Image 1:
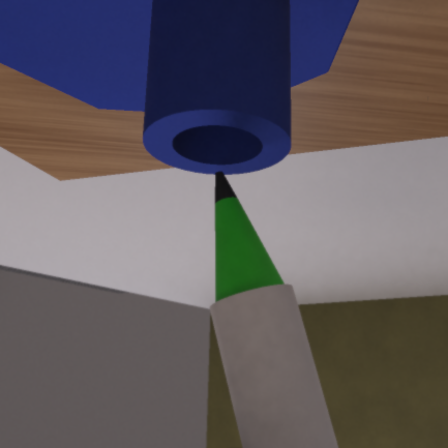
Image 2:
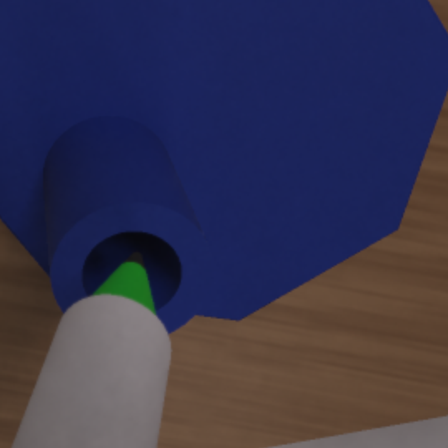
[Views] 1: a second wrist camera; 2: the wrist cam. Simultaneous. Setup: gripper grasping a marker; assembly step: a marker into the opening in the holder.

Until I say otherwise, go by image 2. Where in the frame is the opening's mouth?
(131, 275)

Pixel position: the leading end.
(136, 255)

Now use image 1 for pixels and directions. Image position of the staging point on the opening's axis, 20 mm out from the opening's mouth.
(214, 240)

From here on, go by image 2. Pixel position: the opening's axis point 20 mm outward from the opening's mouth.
(147, 338)

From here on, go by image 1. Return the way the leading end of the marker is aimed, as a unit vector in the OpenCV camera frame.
[-0.25, -0.93, 0.26]

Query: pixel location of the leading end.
(218, 172)

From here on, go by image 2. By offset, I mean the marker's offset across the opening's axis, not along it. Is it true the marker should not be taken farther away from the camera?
No

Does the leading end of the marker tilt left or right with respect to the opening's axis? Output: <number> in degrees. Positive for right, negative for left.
14

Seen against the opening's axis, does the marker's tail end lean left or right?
left

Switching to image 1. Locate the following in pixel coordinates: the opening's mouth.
(217, 146)

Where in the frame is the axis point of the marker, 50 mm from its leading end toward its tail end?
(280, 408)

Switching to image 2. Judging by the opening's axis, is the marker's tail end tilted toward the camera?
yes

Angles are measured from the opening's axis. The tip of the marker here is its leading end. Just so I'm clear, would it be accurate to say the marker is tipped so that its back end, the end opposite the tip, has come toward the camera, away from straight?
Yes

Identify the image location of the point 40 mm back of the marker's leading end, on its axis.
(99, 394)

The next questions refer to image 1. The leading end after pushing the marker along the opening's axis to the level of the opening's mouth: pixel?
(219, 158)

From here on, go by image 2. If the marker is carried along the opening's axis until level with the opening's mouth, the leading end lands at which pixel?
(134, 246)

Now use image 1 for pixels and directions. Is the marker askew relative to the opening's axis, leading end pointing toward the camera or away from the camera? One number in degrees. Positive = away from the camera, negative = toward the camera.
1

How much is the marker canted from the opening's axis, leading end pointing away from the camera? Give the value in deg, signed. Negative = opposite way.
1

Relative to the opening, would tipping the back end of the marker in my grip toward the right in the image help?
No

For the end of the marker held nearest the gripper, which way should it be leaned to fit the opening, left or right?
left
